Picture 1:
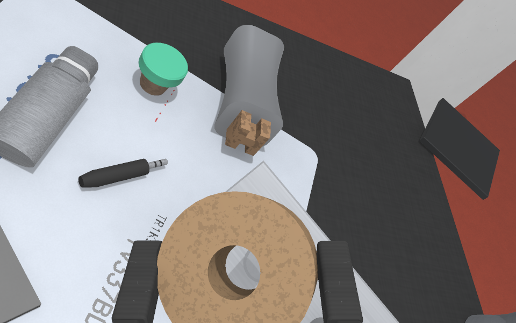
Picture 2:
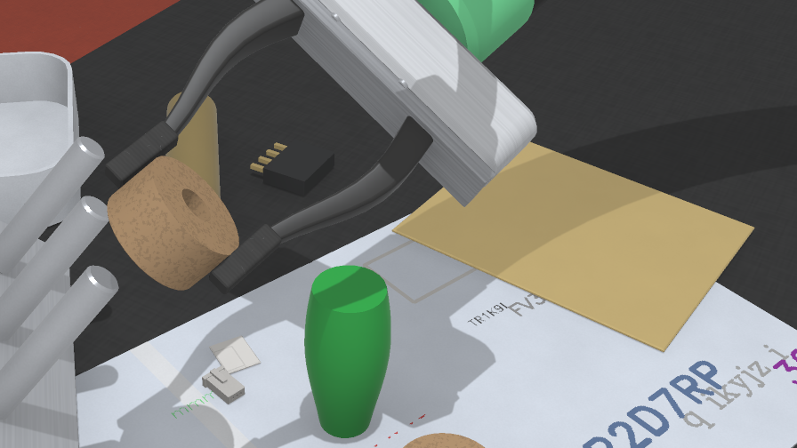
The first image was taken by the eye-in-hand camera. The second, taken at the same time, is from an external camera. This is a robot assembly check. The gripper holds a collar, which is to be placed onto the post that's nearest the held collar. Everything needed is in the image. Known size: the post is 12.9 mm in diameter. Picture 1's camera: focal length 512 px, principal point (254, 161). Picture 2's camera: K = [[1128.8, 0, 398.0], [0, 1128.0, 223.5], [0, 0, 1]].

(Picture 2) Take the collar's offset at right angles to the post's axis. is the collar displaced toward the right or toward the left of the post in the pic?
toward the right

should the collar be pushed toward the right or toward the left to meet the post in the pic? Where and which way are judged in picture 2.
toward the left

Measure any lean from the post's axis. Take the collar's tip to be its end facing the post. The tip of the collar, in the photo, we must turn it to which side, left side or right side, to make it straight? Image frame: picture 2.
right

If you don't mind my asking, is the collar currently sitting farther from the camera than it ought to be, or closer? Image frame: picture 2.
closer

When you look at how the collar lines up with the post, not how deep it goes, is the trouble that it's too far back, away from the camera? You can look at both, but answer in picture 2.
No

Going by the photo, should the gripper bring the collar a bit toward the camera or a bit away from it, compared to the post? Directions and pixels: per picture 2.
A bit away from the camera, 1.1 mm.
